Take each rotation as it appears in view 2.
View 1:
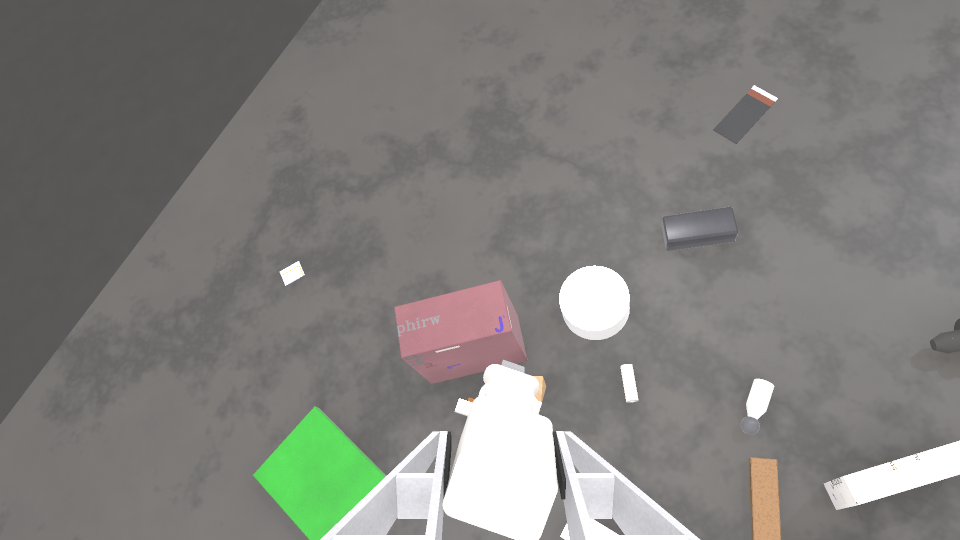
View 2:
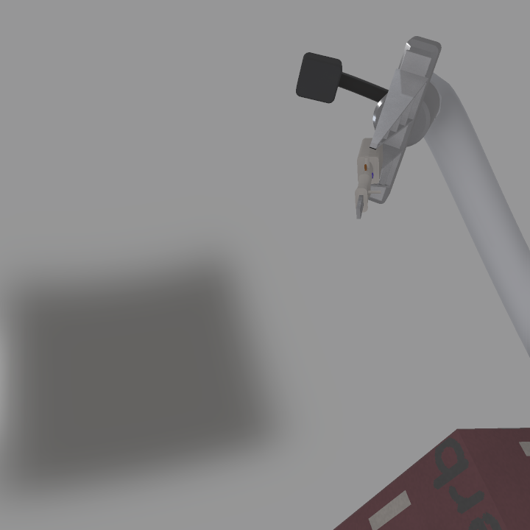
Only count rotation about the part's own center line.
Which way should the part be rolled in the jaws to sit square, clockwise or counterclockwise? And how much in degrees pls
Clockwise, 18 degrees
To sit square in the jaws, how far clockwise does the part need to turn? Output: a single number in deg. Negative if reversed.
+18
